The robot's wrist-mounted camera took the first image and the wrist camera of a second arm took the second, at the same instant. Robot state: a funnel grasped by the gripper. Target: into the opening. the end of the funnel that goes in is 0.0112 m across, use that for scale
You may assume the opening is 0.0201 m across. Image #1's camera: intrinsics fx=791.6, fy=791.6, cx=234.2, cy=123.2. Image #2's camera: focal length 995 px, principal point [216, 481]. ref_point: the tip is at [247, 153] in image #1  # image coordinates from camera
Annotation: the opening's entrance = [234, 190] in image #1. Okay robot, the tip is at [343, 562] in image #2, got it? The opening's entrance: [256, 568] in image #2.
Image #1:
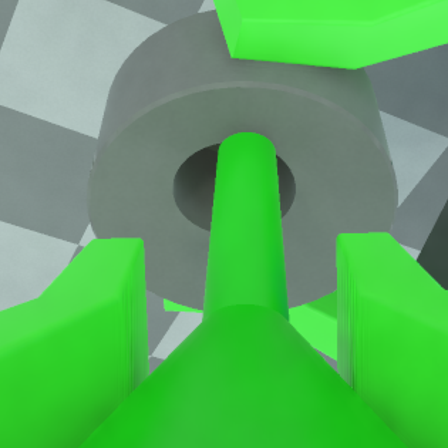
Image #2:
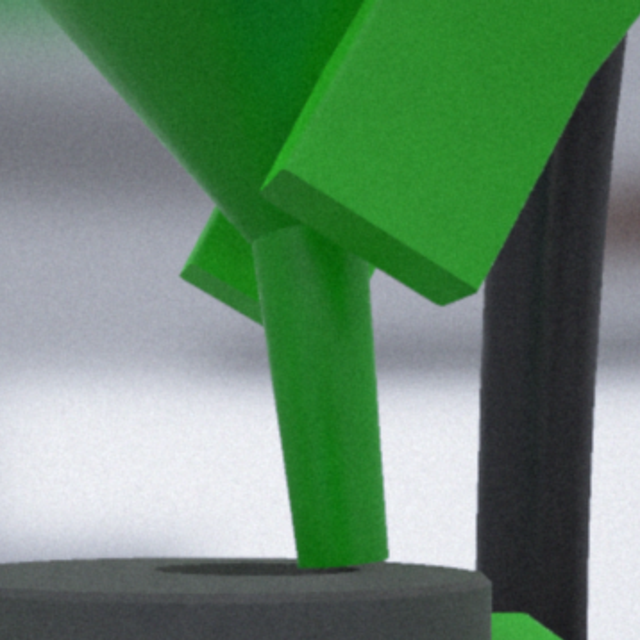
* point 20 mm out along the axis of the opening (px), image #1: [234, 283]
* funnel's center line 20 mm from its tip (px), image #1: [246, 254]
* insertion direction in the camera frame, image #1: [0.00, -0.59, 0.81]
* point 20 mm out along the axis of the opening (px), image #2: [255, 365]
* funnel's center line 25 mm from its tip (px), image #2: [316, 309]
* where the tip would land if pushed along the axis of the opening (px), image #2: [343, 568]
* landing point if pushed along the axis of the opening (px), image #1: [246, 150]
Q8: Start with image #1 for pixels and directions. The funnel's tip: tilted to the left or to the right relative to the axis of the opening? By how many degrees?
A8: 1° right
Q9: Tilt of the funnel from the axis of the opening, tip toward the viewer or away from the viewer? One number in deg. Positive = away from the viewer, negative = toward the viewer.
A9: -6
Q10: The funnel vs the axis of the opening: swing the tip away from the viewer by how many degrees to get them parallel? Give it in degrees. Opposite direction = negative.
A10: 6
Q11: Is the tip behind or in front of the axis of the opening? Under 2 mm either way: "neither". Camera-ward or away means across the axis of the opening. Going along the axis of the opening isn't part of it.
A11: in front
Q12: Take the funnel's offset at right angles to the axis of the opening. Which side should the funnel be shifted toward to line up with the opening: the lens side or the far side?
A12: the far side
